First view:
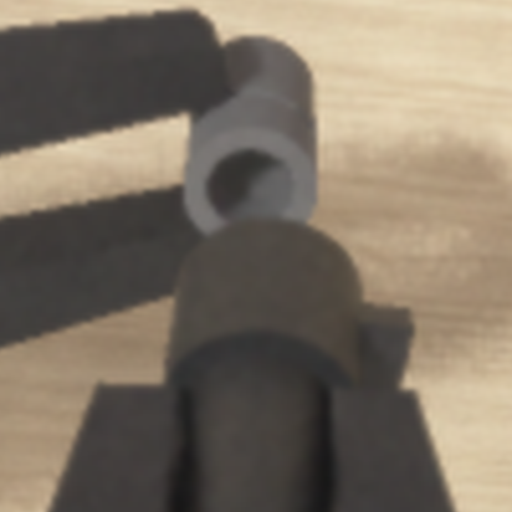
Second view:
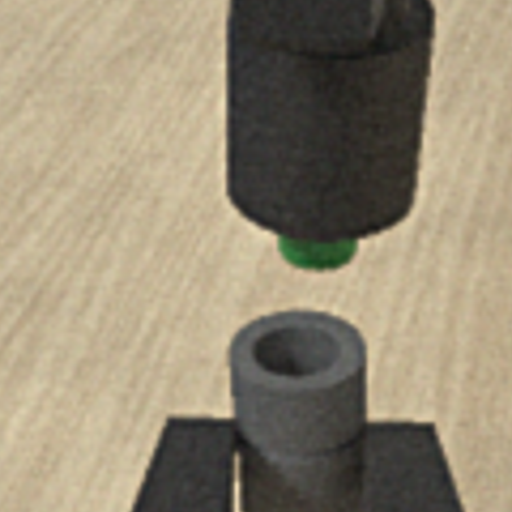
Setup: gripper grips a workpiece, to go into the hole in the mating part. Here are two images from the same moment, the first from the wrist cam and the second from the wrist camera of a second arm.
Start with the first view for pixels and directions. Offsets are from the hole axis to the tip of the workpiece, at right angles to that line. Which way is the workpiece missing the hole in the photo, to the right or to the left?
It's missing it to the right.

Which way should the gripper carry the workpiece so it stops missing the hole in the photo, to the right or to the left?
It should carry it to the left.

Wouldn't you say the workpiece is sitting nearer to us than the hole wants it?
No

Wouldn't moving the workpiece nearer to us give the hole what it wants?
Yes

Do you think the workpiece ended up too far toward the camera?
No

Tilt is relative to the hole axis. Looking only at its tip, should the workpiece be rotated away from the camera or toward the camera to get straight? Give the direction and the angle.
Away from the camera, 5°

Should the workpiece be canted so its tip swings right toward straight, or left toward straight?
Left

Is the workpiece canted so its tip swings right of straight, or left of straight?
Right
